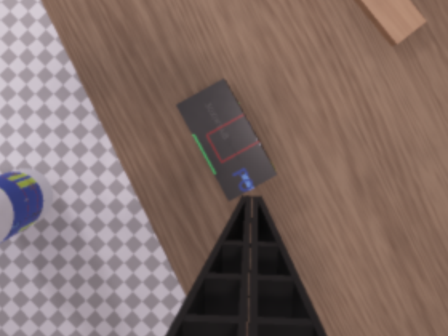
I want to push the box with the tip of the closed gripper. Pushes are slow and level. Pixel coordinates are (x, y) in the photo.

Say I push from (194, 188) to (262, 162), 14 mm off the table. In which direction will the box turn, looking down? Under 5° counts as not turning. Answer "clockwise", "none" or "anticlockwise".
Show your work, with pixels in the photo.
In the photo, it goes mostly right.
The center of mass is at (227, 137).
The push's line passes below the center of mass.
Pushing right, below the center of mass, turns it counterclockwise.
Answer: anticlockwise
